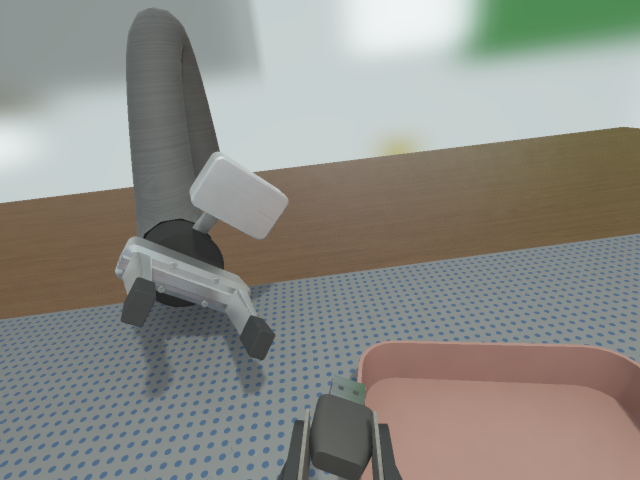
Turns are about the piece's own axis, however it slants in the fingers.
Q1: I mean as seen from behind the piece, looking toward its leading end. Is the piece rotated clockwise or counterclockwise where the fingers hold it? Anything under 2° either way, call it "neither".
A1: clockwise
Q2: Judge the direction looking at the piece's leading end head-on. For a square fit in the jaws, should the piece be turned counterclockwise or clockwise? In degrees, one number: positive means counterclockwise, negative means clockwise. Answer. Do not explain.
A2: -15
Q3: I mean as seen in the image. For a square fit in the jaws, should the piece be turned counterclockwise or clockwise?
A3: counterclockwise
